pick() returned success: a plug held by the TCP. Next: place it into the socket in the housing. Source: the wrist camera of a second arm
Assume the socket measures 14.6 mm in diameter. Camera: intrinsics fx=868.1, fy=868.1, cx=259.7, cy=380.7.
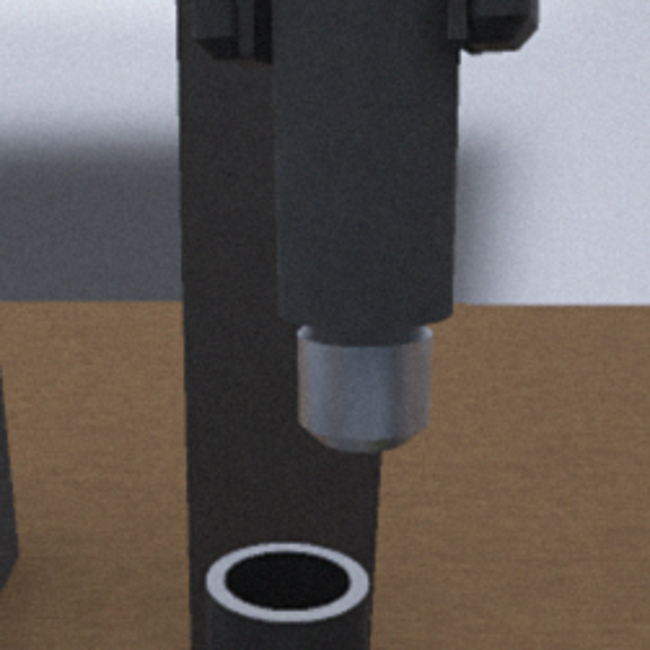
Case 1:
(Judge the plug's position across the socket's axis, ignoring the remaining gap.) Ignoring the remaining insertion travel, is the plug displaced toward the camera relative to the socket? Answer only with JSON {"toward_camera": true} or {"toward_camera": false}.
{"toward_camera": false}
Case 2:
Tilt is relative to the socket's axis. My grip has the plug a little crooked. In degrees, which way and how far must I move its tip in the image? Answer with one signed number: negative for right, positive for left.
2°
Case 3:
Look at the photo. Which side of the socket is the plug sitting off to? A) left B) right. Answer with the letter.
B
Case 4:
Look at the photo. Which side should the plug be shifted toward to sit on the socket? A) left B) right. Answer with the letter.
A
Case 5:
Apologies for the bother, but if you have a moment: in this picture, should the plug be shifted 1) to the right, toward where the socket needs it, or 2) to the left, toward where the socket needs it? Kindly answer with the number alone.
2
